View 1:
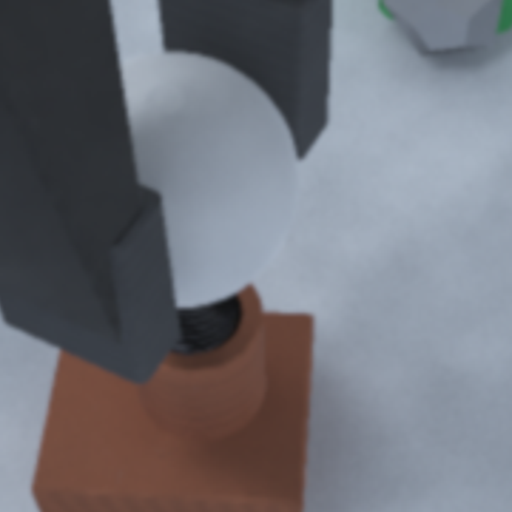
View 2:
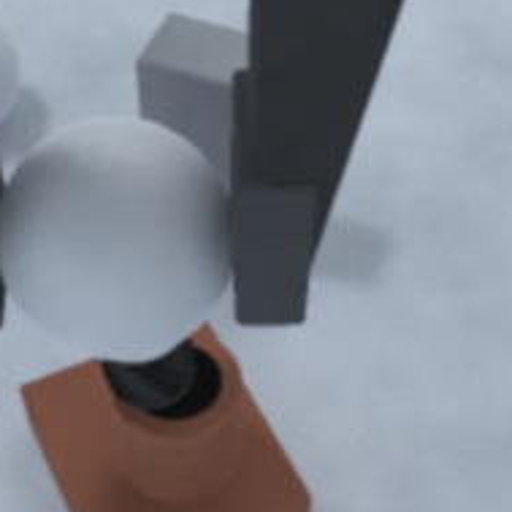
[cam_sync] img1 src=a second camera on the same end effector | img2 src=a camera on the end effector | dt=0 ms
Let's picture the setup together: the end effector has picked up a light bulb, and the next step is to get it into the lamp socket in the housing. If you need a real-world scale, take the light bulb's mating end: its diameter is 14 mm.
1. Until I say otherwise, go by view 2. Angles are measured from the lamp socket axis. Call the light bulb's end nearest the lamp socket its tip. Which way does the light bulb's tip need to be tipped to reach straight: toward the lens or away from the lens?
Toward the lens, by 3°.

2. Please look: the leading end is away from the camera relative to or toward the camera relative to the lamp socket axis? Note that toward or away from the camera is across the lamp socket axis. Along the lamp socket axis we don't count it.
Toward

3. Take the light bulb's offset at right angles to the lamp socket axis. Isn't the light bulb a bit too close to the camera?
Yes

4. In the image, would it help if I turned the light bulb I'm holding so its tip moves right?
No

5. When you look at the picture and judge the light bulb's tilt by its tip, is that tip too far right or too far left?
The tip is too far right.

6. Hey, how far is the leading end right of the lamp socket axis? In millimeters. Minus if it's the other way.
-3.6

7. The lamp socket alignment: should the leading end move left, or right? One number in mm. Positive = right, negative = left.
+3.6
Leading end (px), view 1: (189, 315)
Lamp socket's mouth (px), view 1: (193, 313)
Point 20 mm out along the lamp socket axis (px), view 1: (183, 226)
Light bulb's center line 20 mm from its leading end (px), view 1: (180, 237)
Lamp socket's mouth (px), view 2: (175, 380)
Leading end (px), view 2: (151, 371)
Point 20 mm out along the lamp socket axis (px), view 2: (169, 299)
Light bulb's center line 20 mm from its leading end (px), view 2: (130, 294)
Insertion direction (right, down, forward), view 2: [0.01, 0.54, 0.84]
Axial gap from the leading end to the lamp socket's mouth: 4.9 mm
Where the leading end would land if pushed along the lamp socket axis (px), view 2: (153, 390)
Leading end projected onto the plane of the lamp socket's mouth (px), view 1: (191, 334)
